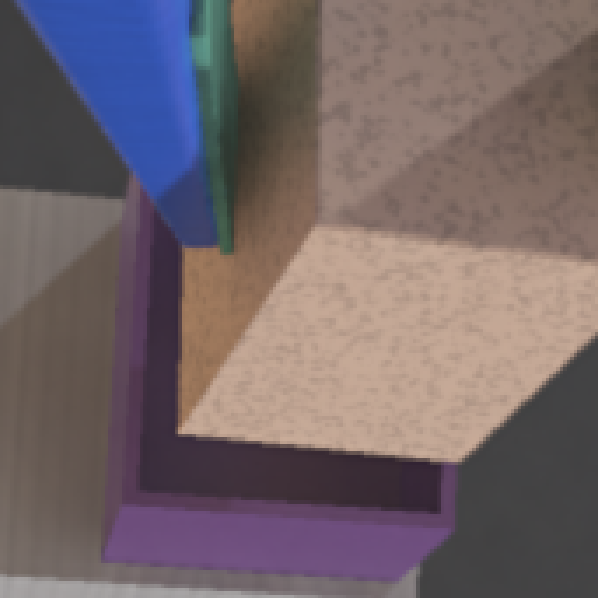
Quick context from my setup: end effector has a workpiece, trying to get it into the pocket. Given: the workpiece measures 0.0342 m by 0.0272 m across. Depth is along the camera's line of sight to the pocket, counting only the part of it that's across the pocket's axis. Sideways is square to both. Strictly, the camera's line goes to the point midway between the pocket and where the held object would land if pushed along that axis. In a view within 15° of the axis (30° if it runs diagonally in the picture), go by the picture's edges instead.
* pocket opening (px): (298, 323)
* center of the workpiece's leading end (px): (321, 281)
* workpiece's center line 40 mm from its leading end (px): (463, 80)
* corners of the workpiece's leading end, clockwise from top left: (187, 101), (452, 141), (457, 463), (178, 434)
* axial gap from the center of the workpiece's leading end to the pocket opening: 14.2 mm
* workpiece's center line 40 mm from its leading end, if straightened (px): (409, 112)
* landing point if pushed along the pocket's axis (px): (297, 326)
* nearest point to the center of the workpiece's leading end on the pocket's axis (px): (321, 278)
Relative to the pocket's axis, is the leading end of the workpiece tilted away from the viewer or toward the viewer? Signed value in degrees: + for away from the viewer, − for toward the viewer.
-7.0
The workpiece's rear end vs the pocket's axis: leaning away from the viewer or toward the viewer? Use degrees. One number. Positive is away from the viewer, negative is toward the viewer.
7.0
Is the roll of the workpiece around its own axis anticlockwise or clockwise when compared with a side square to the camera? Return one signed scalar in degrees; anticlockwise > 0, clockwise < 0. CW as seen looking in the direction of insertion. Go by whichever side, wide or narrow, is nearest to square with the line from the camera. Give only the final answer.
31.6
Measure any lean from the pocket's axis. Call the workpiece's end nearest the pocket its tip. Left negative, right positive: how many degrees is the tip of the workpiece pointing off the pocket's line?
-3.7°
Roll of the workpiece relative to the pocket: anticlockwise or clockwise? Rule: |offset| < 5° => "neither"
neither
